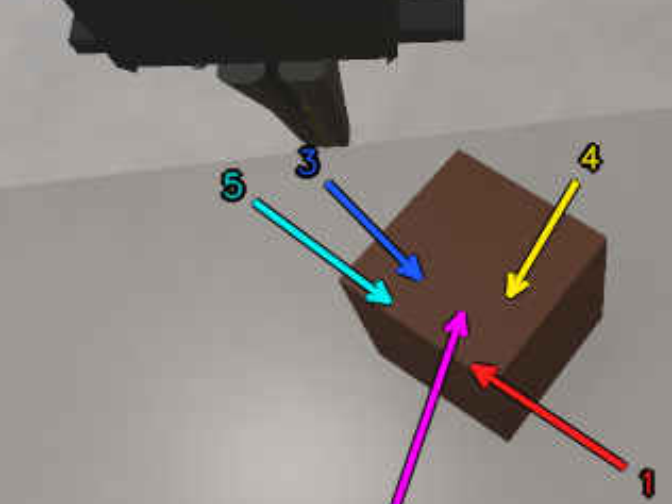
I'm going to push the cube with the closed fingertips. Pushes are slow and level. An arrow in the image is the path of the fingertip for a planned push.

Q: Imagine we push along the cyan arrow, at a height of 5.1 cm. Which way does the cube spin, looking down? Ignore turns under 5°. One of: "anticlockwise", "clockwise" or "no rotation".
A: anticlockwise
